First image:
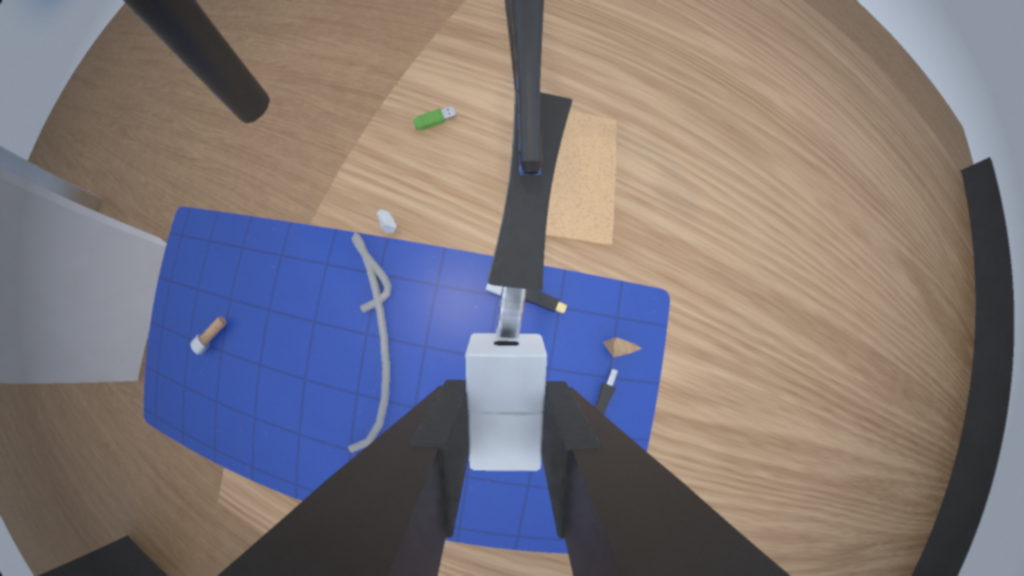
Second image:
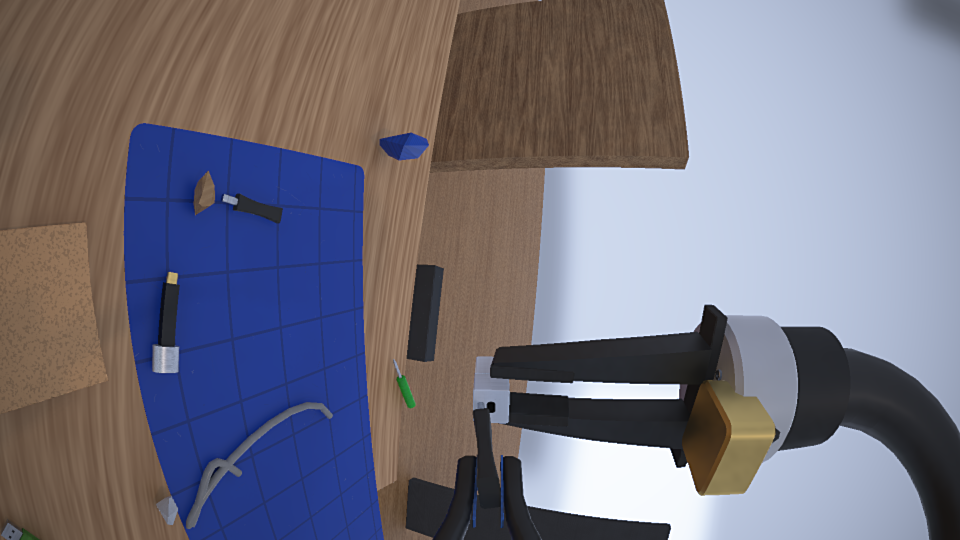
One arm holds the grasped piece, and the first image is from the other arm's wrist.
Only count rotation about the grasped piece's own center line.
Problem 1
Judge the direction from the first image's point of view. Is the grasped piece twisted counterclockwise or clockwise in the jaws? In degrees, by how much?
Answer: Counterclockwise, 7 degrees

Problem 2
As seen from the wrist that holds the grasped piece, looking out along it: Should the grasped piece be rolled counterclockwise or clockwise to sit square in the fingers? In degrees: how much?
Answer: Clockwise, 7 degrees

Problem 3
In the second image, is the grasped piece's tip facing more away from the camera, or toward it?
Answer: Away
